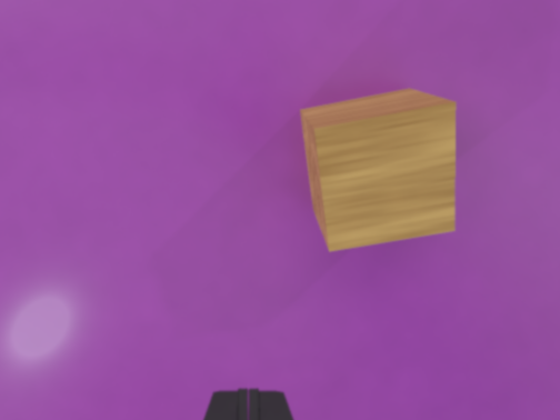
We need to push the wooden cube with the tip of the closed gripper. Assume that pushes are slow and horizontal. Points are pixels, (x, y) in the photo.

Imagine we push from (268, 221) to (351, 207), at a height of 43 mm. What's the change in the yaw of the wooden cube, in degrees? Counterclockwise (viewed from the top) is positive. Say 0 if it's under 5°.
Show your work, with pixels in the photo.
In the photo, it goes mostly right.
The center of mass is at (371, 165). Projected to the push's height, it's at (382, 176).
The push's line passes below the center of mass.
Pushing right, below the center of mass, turns it counterclockwise.
Answer: 12
